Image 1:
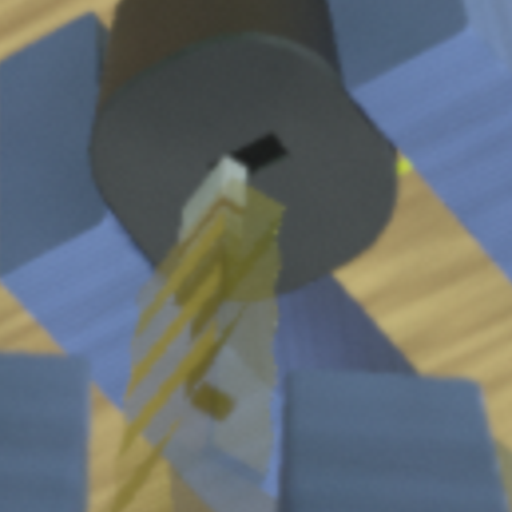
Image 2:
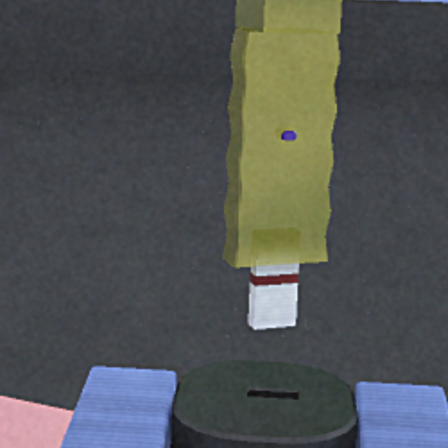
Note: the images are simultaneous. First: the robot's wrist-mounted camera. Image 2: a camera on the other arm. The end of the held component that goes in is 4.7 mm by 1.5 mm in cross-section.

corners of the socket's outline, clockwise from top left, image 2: [248, 388], [297, 391], [297, 398], [247, 395]
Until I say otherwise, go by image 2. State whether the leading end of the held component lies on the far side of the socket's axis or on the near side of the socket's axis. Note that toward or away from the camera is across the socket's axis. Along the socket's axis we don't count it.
far side
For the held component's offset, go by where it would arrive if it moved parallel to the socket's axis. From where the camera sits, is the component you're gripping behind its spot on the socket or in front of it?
Behind
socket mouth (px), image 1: [247, 161]
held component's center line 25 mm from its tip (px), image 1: [191, 453]
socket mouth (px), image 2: [272, 393]
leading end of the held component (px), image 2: [271, 325]
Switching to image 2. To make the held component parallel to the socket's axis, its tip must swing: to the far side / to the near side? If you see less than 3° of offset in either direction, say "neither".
neither
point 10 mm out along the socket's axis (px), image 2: [277, 298]
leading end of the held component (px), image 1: [214, 187]
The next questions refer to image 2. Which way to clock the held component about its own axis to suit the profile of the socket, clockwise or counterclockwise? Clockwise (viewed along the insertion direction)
clockwise
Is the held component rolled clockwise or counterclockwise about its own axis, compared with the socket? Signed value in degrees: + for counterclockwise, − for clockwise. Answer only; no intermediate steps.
+23
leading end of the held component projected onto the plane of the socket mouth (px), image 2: [269, 382]
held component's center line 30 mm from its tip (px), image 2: [286, 32]
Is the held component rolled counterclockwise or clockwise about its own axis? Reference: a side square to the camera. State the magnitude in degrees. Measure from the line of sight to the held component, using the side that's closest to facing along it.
counterclockwise, 24°
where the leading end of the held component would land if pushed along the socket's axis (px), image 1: [219, 133]
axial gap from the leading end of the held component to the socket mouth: 6.3 mm
